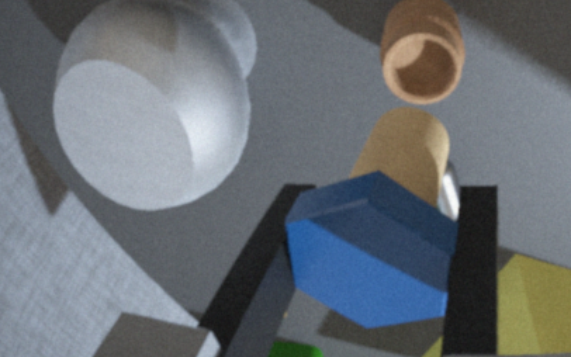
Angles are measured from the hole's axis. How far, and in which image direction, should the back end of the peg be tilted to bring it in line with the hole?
10° to the right
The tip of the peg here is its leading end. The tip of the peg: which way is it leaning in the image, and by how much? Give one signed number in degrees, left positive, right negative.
-10°
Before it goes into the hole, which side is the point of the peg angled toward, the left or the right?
It's angled toward the right.
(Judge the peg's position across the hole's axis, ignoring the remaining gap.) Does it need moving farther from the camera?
Yes.
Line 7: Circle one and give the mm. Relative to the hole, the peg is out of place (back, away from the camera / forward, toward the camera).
Forward, toward the camera, 2.2 mm
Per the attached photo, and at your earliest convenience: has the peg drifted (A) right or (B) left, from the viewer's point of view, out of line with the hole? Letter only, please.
B
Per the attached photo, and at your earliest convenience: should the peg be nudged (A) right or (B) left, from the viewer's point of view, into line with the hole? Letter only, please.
A
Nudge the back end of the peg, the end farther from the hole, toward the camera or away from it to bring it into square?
Away from it
